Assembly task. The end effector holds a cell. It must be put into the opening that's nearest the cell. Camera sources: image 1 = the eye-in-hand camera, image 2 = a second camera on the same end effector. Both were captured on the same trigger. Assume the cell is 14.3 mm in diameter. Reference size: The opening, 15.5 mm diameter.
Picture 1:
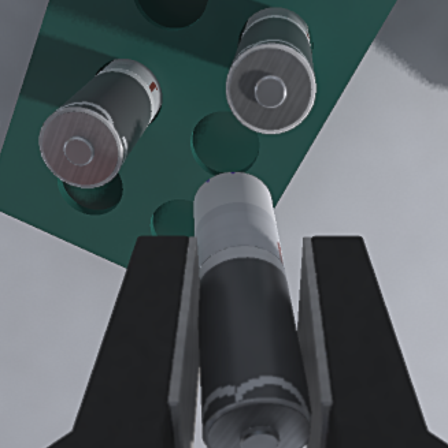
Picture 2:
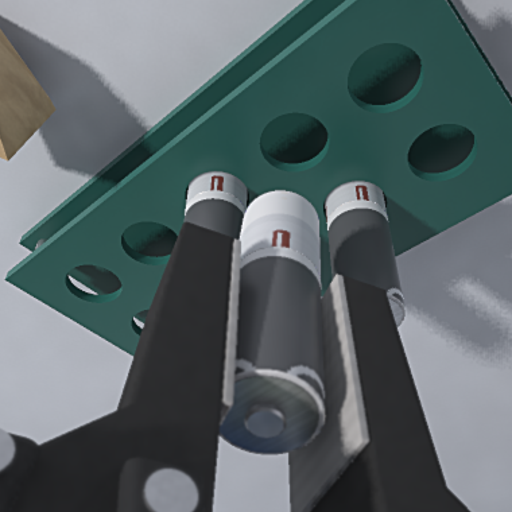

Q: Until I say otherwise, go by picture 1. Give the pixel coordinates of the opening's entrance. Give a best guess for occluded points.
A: (225, 145)
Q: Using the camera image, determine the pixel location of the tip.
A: (232, 203)
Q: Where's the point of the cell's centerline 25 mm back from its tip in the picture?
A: (243, 297)
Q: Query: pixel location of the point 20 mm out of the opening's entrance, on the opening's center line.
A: (215, 178)
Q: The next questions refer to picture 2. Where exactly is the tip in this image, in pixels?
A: (281, 224)
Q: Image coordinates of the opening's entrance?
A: (294, 143)
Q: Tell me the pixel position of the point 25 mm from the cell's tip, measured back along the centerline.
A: (275, 300)
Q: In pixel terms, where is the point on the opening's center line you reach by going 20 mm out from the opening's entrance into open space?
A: (297, 200)
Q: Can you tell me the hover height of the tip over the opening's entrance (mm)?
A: 30.0
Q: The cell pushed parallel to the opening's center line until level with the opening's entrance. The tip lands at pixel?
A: (279, 134)
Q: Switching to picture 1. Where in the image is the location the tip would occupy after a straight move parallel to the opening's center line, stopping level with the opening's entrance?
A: (243, 149)
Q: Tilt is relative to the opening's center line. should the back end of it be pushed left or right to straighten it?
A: left
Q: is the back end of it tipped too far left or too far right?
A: right
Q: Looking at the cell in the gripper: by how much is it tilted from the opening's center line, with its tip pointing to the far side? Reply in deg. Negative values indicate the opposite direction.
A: -10
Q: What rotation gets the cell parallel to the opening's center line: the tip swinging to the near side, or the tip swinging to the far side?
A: far side
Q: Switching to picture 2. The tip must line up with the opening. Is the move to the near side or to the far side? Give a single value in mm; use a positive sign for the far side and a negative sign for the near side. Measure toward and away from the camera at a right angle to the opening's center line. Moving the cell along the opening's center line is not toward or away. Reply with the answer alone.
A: 2.6
